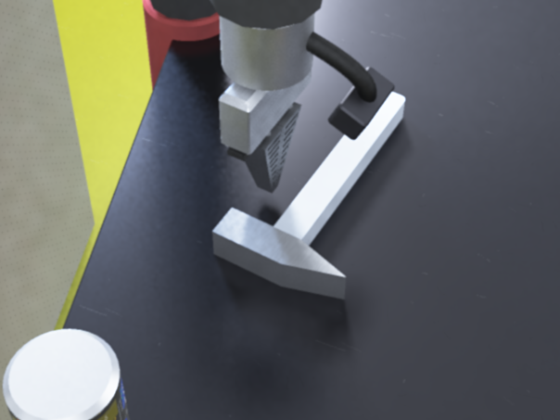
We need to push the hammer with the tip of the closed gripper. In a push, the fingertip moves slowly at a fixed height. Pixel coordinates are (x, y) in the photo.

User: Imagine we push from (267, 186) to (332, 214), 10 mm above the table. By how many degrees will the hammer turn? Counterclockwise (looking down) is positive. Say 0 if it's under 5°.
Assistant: -32

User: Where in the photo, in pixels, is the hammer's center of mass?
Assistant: (278, 243)
